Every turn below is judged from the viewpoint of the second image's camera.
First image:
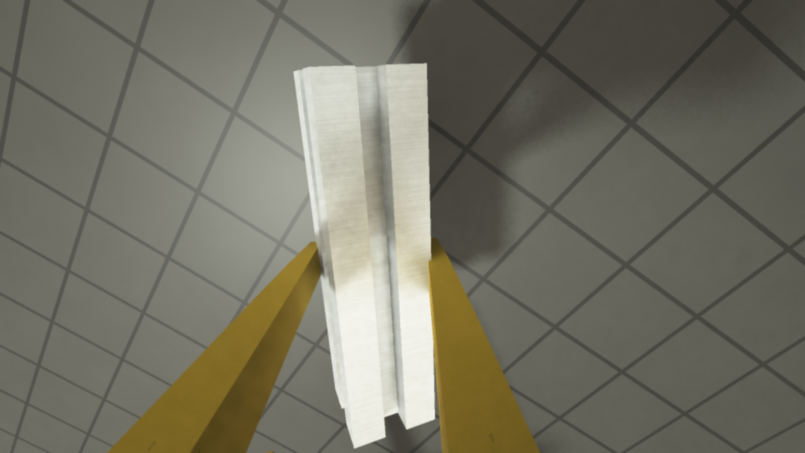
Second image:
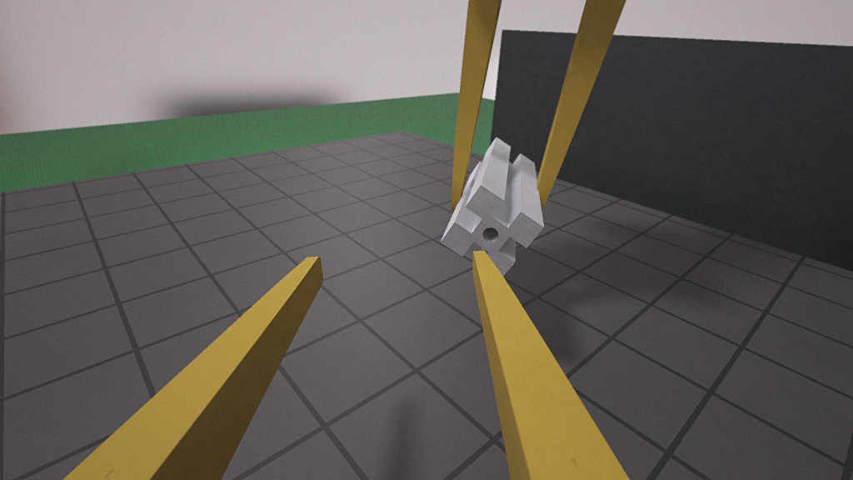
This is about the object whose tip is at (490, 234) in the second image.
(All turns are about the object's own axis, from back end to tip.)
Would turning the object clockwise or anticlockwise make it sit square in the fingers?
anticlockwise
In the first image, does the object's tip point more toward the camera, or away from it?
away
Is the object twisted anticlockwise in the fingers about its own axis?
no
